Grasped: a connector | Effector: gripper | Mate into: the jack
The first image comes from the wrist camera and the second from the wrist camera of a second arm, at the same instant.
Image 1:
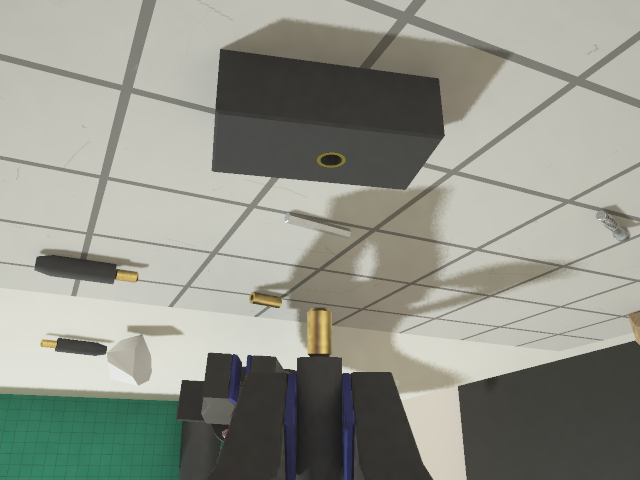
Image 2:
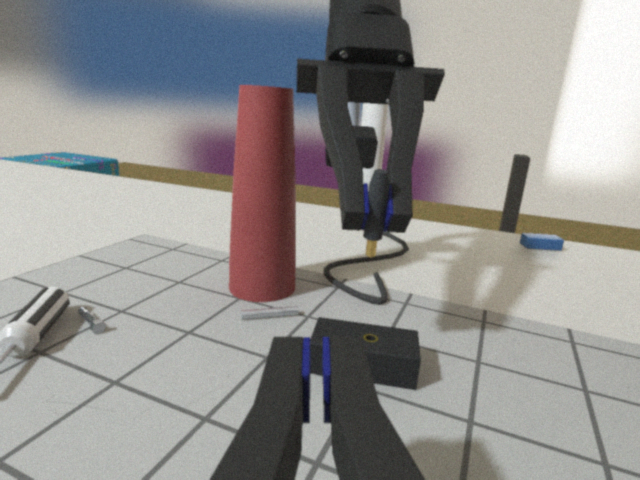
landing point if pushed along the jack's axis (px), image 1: x=319, y=142
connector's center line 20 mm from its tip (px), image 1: x=319, y=399
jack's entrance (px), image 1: x=331, y=160
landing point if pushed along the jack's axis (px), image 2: x=362, y=329
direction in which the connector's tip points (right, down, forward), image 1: [0.00, -0.97, 0.25]
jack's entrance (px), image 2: x=370, y=338

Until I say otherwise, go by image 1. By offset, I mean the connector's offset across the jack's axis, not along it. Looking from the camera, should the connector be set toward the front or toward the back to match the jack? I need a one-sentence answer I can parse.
It should be set toward the back.

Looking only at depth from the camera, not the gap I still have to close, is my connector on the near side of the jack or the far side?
It's on the near side.

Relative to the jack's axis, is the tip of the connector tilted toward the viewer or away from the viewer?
toward
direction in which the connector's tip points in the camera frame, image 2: [-0.06, 0.89, 0.45]
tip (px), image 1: x=319, y=308
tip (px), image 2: x=370, y=255
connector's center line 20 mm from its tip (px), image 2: x=374, y=220

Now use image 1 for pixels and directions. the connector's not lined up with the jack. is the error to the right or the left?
to the left

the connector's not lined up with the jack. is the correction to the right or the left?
to the right
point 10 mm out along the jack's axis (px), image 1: x=331, y=192

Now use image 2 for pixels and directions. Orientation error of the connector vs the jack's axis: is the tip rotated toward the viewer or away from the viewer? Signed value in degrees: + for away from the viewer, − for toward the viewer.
8

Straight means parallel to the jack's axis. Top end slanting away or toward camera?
toward

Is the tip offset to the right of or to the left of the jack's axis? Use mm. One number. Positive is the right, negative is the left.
-4.8

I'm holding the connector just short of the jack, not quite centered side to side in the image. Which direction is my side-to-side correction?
Rightward.
